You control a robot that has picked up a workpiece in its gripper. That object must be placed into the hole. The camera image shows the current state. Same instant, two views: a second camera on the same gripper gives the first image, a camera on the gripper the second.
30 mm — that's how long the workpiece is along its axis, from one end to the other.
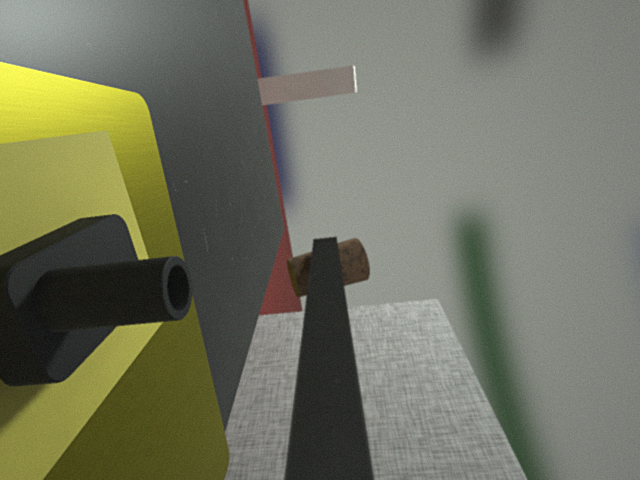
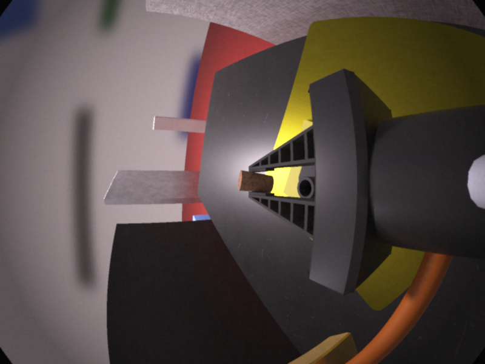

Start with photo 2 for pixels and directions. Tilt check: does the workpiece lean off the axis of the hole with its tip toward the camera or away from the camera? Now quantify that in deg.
Toward, 18°
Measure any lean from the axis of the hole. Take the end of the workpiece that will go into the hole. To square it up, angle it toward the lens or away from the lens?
Away from the lens
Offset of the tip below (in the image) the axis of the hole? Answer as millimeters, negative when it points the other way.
-4.8
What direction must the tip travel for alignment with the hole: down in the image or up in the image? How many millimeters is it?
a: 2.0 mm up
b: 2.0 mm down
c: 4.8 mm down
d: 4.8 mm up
c
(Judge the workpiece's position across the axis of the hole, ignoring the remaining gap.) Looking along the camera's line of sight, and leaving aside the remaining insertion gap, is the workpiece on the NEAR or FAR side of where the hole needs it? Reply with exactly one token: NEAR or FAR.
FAR
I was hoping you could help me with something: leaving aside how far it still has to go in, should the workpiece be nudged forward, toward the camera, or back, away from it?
forward
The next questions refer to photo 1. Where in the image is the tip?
[292, 278]
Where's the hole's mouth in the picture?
[178, 287]
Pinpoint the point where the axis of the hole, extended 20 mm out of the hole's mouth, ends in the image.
[227, 282]
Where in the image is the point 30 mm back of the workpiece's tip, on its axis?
[360, 259]
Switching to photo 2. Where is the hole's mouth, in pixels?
[305, 188]
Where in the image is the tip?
[271, 184]
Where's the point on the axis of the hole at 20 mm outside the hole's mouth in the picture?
[292, 188]
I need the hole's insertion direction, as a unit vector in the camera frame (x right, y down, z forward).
[0.88, 0.00, 0.47]
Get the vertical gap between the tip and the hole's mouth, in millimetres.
45.1 mm
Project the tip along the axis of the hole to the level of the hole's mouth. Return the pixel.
[303, 183]
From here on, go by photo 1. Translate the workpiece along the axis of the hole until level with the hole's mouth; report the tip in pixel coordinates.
[185, 289]
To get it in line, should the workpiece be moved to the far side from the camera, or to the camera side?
To the camera side, 5.4 mm.
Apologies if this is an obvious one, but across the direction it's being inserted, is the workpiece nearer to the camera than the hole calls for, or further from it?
further
